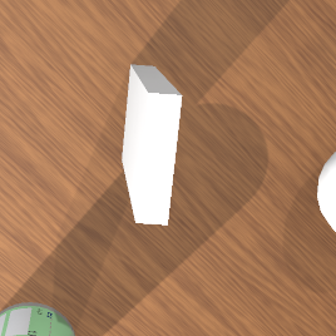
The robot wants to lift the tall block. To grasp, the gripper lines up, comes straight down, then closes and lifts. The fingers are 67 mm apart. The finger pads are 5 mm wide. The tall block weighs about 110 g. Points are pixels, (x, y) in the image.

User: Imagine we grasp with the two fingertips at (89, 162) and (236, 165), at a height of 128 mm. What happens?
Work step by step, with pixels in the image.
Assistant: Way in: clear.
Between the pads: nothing. They close 11 mm short of it.
Answer: The fingers miss it, and close on air.
